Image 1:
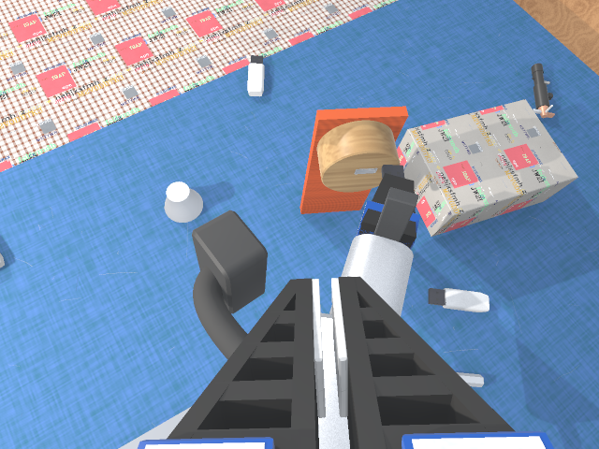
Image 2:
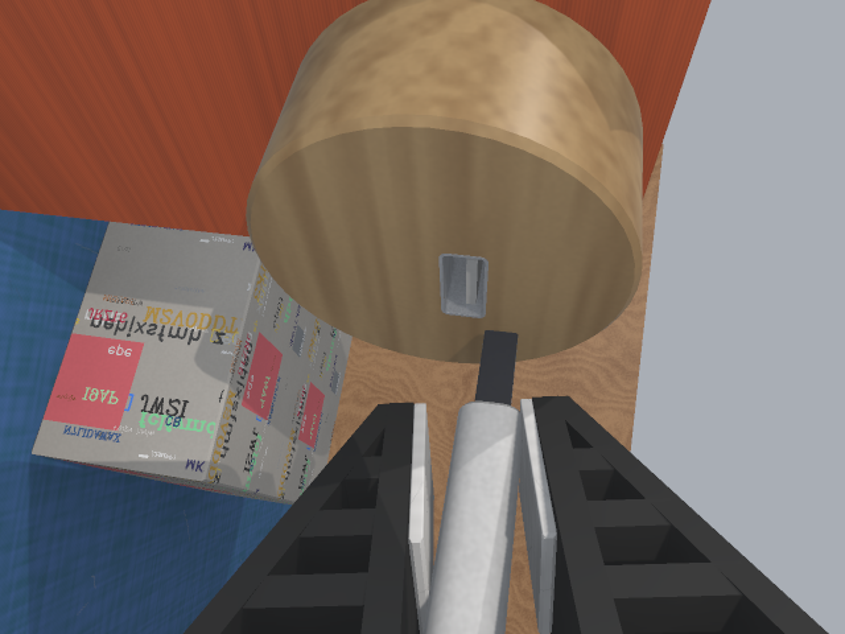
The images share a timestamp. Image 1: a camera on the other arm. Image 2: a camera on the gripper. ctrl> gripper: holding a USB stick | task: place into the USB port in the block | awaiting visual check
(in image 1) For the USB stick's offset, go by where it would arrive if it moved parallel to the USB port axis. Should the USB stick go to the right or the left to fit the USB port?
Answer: It should go to the left.
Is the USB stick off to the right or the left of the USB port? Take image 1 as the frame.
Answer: It's off to the right.
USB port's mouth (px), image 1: (365, 171)
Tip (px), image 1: (392, 166)
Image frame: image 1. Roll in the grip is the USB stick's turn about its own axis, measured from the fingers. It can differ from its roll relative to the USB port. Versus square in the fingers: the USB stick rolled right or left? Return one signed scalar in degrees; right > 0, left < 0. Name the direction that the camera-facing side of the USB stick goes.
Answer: 1
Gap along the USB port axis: 0.0011 m
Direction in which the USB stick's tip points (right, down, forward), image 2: [0.17, -0.78, 0.60]
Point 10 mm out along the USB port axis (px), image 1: (368, 185)
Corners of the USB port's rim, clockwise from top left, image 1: (356, 169), (377, 168), (375, 172), (354, 173)
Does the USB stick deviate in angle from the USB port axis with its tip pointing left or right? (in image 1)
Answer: Right
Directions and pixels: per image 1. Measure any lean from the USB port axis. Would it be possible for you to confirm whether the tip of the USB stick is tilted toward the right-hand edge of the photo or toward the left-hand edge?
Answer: It is tilted toward the right-hand edge.
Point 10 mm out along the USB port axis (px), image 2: (451, 357)
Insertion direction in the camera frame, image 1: [-0.10, -0.92, 0.38]
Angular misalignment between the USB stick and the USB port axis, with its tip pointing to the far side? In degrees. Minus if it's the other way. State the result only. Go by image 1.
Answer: 2
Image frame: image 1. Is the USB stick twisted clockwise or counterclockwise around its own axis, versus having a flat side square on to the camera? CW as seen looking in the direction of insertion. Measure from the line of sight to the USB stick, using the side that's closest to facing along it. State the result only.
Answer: Clockwise
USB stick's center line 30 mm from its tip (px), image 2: (473, 570)
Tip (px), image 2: (499, 355)
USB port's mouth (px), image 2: (463, 287)
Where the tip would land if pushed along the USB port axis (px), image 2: (500, 349)
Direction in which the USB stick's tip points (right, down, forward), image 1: [0.00, -0.92, 0.39]
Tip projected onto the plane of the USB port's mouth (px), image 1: (391, 165)
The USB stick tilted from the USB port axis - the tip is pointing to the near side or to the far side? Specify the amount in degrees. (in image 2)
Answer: Far side, 6°
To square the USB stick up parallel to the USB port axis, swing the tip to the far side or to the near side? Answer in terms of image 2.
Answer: Near side
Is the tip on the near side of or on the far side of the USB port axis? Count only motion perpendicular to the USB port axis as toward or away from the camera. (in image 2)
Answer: Far side
